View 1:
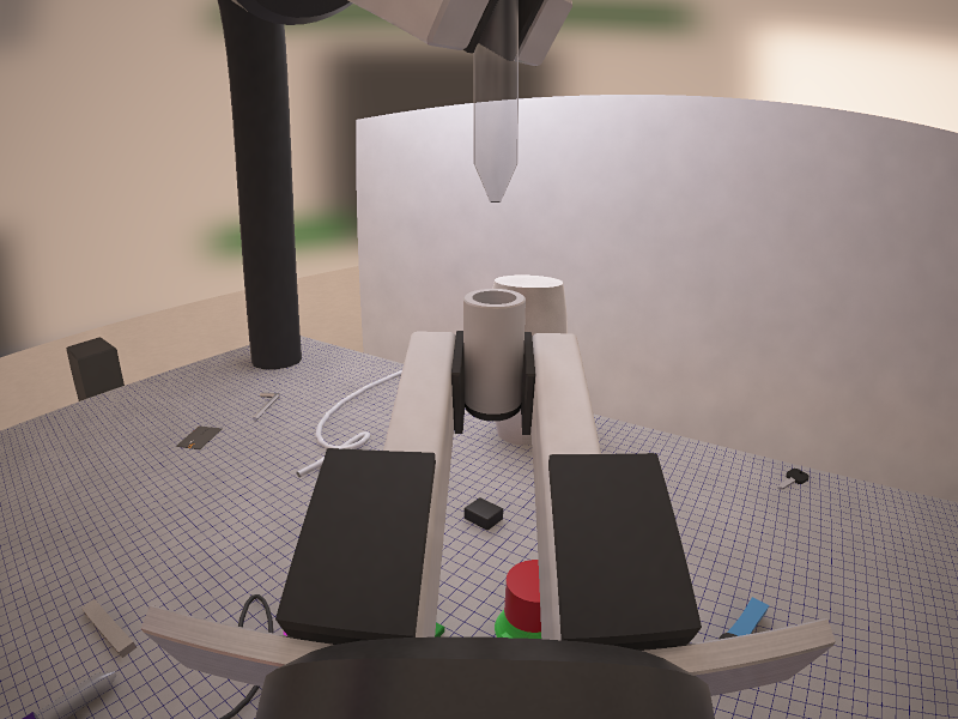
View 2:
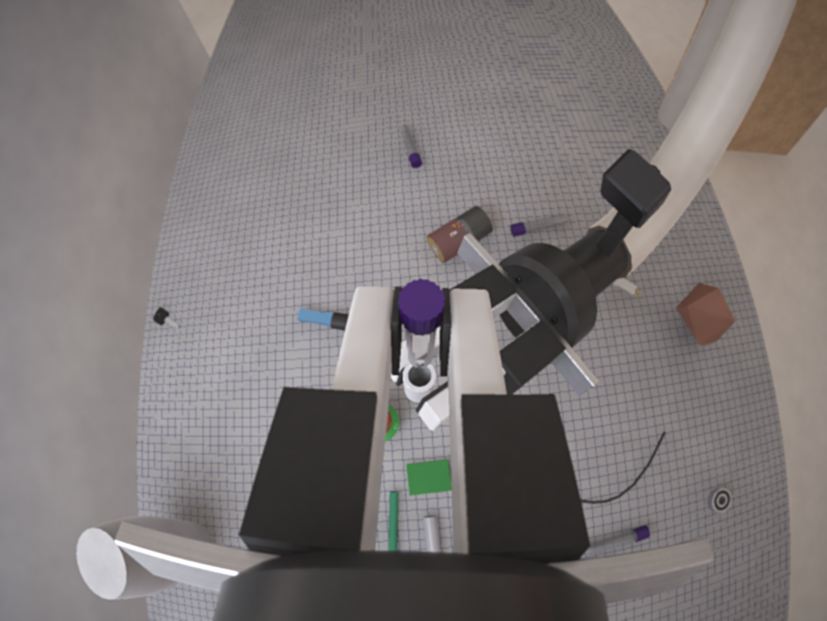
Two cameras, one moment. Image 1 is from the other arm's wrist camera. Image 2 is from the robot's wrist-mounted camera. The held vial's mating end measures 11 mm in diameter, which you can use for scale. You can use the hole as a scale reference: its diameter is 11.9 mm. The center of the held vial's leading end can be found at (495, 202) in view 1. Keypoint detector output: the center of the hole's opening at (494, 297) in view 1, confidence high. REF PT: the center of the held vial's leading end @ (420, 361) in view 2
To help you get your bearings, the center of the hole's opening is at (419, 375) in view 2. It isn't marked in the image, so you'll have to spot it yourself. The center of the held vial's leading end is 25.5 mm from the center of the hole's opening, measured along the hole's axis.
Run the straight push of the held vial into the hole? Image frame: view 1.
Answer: Yes. It's lined up and straight, so push it straight in.
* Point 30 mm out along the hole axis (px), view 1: (495, 184)
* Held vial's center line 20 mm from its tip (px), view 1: (495, 123)
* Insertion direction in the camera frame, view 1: [0.00, 0.91, 0.42]
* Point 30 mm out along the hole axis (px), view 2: (420, 358)
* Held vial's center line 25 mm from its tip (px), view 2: (420, 344)
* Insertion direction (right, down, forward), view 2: [0.01, 0.38, 0.93]
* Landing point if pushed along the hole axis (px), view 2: (419, 375)
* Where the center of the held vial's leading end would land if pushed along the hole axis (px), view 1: (494, 297)
